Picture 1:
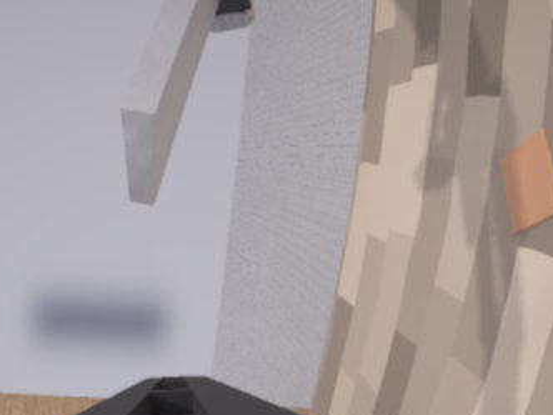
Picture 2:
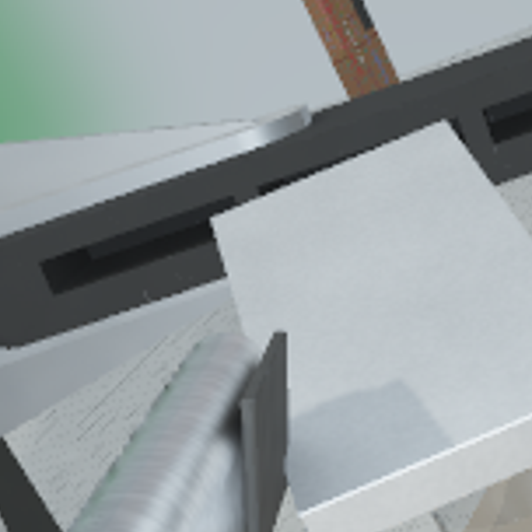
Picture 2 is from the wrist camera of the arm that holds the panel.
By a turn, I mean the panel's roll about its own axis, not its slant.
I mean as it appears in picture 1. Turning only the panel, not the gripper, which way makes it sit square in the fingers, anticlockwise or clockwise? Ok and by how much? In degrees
19° anticlockwise
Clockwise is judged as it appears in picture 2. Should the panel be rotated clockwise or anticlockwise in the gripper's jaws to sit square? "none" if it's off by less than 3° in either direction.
Clockwise
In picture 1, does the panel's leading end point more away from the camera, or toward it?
Toward
